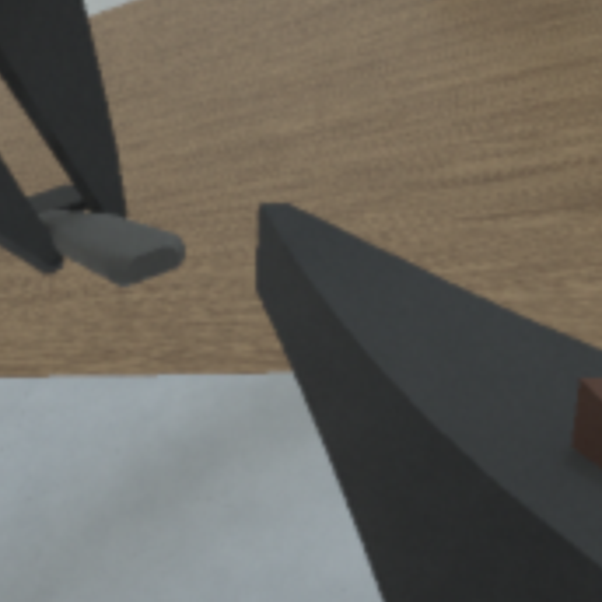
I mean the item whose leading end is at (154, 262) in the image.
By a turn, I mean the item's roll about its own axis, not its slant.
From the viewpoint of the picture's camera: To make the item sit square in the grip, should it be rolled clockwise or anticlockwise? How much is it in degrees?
13 degrees anticlockwise
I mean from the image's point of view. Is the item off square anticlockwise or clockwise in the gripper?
clockwise
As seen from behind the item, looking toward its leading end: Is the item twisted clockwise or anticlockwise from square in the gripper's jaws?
anticlockwise
